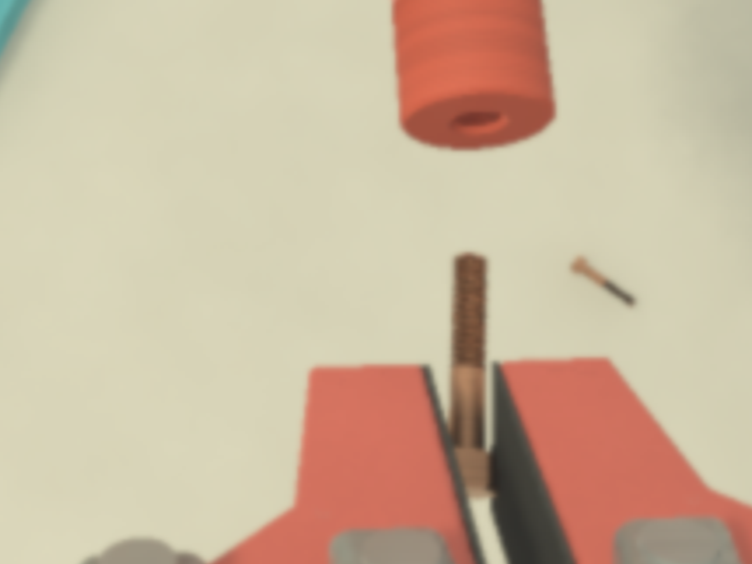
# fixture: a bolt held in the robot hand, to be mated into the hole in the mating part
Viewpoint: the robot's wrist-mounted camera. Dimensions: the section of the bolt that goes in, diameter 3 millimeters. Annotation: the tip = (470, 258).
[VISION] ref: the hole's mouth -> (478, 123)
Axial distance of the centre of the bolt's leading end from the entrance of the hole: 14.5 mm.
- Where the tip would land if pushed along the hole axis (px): (455, 95)
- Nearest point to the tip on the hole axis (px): (493, 280)

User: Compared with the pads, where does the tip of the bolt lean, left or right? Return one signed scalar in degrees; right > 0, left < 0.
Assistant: 7.3
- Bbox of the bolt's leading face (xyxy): [452, 252, 488, 265]
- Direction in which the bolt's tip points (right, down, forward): [0.09, -0.84, 0.53]
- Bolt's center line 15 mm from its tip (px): (466, 446)

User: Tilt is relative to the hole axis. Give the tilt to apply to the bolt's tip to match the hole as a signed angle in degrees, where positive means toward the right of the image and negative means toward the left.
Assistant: -6.2°
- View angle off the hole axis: 68.0°

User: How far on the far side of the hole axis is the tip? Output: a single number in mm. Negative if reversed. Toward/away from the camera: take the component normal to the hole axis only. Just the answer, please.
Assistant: -6.6

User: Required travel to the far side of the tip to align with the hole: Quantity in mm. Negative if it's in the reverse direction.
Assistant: 6.6
